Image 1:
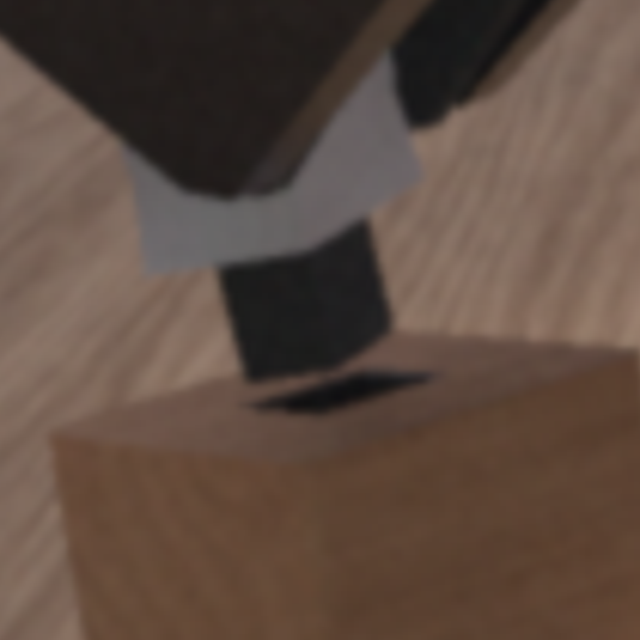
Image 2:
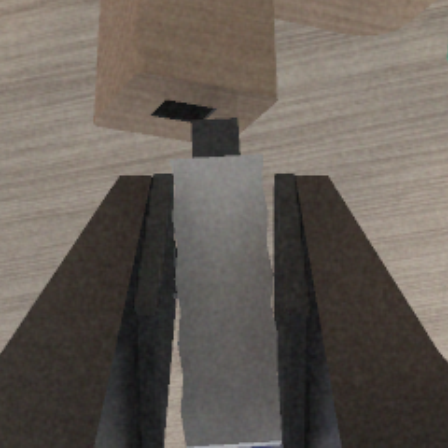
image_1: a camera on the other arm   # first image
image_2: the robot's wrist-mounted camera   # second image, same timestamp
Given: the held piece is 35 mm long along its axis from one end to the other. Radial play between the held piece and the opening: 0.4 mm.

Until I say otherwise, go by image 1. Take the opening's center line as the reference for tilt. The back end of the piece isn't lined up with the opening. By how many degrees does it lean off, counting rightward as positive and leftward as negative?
-6°

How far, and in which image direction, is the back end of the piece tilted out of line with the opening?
6° to the left

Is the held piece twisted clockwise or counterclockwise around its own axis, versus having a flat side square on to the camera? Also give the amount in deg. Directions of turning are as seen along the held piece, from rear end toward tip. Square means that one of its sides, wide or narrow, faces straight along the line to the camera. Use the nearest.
clockwise, 28°

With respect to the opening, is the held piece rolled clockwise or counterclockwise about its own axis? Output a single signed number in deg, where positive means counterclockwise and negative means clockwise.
25

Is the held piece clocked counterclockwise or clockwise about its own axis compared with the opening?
counterclockwise

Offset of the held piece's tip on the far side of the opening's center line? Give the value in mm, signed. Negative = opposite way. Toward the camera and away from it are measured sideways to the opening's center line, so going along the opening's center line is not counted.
-3.8
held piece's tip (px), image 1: (321, 358)
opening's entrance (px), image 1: (342, 391)
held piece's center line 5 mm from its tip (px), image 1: (288, 227)
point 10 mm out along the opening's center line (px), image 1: (304, 130)
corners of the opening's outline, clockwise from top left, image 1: (243, 406), (365, 369), (442, 375), (319, 414)
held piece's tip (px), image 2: (214, 124)
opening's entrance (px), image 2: (183, 112)
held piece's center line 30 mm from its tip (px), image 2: (231, 393)
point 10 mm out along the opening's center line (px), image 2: (183, 191)
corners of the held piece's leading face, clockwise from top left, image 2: (190, 120), (237, 117), (237, 127), (191, 130)
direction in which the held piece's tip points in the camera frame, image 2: [-0.06, -0.89, 0.44]
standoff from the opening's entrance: 2.1 mm
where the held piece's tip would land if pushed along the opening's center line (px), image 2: (214, 107)
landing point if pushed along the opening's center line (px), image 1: (329, 413)
